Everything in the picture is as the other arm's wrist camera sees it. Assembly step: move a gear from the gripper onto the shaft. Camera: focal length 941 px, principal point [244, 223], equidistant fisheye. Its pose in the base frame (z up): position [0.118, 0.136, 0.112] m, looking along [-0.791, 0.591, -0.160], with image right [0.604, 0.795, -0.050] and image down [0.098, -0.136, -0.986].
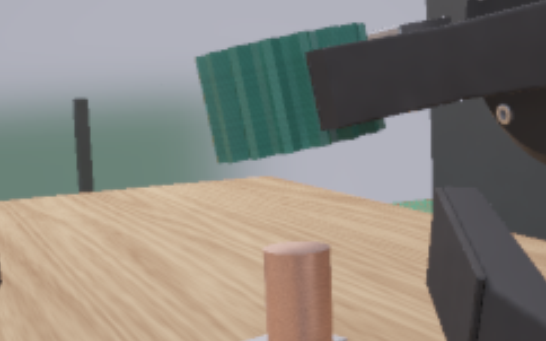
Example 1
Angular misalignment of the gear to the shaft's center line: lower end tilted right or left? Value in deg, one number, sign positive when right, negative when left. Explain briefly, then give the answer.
Lower end at [301, 144]
10 mm back along its center line: [290, 91]
If it were straight, that would be at [298, 90]
The difference has a component of 8.7 px left
At about 5.42 px/mm, that's 8.7 / 5.42 = 1.6 mm
Its top leans asin(1.6 / 10) = 9° that way, so its lower end points right
So: +9
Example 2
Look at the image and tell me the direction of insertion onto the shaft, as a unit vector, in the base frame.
[0.00, 0.00, -1.00]
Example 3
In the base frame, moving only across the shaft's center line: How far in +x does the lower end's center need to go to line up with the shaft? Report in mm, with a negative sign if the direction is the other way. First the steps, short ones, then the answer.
Move right ≈ -1.7 mm, along [0.65, 0.76, 0.00]
Move away from the camera ≈ 1.3 mm, along [-0.76, 0.65, 0.00]
x: -1.7 × 0.65 + 1.3 × -0.76 = -2.1 mm
So: -2.1
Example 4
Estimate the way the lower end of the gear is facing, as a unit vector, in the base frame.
[0.11, 0.12, -0.99]
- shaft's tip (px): [296, 247]
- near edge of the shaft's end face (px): [296, 254]
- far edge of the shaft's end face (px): [296, 241]
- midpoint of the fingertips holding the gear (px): [268, 99]
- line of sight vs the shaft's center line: 79°
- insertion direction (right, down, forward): [0.05, 0.99, 0.16]
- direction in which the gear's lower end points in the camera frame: [0.21, 0.97, 0.14]
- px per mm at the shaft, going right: 5.3
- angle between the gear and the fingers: 90°
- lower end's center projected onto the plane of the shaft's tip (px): [305, 248]
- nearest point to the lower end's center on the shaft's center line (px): [292, 144]
